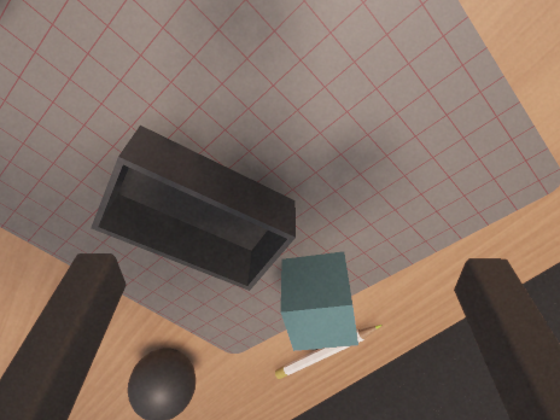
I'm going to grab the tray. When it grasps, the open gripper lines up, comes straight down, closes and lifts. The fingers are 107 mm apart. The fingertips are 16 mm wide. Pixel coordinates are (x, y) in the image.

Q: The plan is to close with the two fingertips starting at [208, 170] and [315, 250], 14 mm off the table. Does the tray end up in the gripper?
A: No
